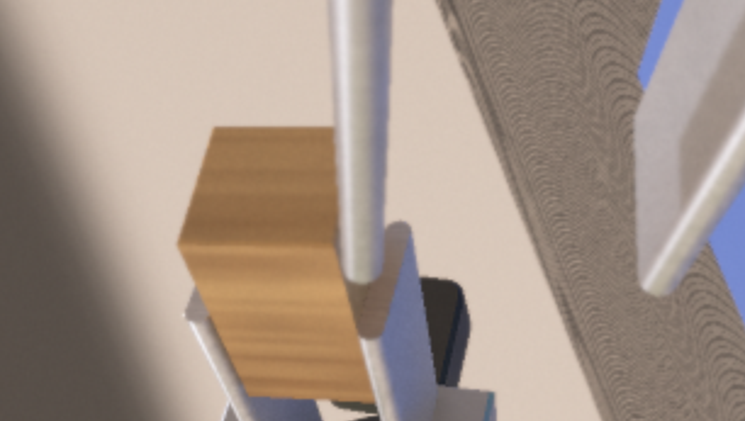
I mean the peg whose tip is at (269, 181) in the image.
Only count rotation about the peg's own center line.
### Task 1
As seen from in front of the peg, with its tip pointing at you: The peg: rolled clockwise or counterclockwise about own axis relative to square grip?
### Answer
Counterclockwise
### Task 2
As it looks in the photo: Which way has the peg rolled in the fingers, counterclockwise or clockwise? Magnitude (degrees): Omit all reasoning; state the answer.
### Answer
4.1° counterclockwise
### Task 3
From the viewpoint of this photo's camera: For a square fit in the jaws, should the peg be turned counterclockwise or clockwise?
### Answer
Clockwise
